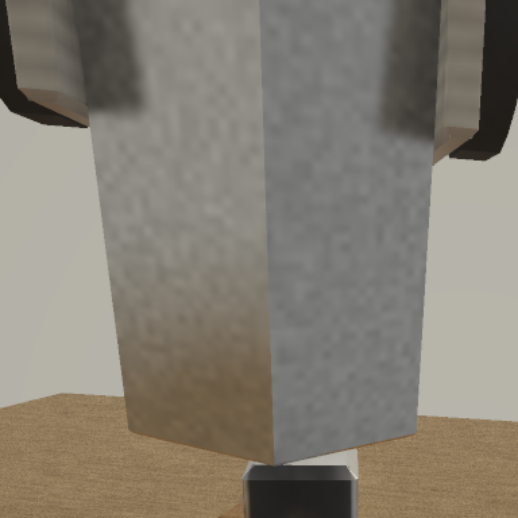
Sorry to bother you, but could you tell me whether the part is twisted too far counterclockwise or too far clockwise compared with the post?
Counterclockwise
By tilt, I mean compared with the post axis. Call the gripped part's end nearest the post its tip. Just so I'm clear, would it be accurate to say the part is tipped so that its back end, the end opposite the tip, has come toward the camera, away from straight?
Yes
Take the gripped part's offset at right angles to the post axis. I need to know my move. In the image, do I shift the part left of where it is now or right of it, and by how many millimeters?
Right of it, 1.7 mm
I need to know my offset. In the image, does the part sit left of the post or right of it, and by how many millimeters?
Left of it, 1.7 mm
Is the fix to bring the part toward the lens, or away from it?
Away from the lens, 3.7 mm.
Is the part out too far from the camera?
No
